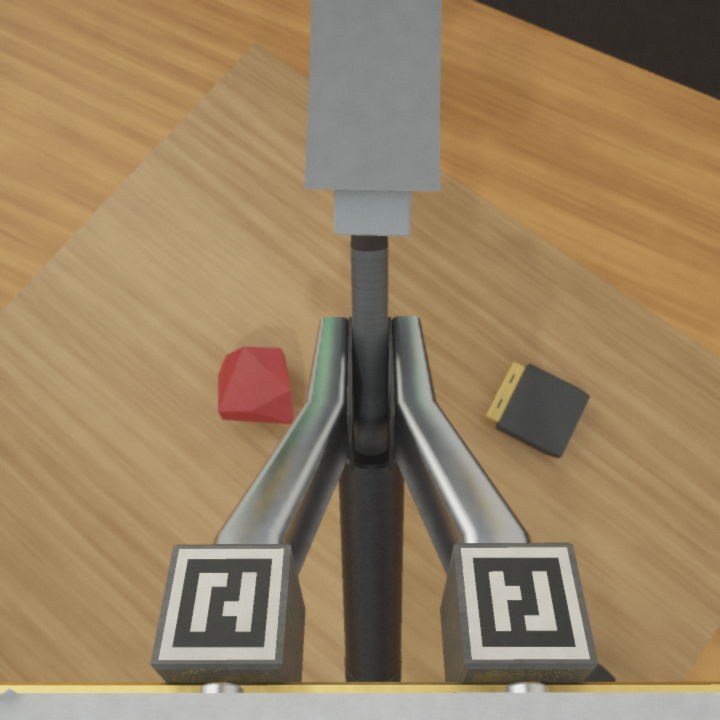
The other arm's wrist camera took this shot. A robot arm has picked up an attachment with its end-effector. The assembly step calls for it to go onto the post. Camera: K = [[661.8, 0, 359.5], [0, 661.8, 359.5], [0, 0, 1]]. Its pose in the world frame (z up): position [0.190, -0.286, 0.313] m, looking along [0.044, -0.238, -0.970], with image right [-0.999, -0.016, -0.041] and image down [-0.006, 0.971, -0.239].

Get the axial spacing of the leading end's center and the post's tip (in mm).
5
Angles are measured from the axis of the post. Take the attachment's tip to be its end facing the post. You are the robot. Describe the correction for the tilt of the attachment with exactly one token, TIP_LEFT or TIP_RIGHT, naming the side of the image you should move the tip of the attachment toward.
TIP_RIGHT
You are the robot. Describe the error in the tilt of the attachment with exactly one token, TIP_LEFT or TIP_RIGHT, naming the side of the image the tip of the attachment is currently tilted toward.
TIP_LEFT
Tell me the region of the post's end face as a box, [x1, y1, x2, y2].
[350, 227, 388, 251]
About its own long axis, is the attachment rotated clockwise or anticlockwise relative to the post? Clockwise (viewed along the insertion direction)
clockwise
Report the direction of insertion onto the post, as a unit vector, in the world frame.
[0.00, 0.75, -0.66]
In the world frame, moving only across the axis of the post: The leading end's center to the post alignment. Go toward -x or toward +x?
+x
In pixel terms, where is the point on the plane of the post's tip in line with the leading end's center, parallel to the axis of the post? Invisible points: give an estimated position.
(373, 245)
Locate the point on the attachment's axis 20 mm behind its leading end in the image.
(375, 99)
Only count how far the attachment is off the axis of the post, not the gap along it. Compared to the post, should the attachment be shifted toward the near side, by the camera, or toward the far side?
Toward the far side, 4 mm.
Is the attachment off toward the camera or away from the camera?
toward the camera
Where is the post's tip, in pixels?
(369, 238)
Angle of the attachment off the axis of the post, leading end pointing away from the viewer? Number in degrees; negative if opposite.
-2
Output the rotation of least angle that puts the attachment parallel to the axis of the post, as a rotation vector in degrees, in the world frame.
[-2, 1, 1]
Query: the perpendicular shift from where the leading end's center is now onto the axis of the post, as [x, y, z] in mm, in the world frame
[0.8, -2.8, -3.2]
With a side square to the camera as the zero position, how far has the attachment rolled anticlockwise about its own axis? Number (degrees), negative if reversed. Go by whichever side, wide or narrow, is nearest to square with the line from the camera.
-1
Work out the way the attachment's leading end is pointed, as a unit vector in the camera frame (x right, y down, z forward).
[-0.01, 0.90, 0.43]
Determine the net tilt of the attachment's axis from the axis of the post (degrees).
3
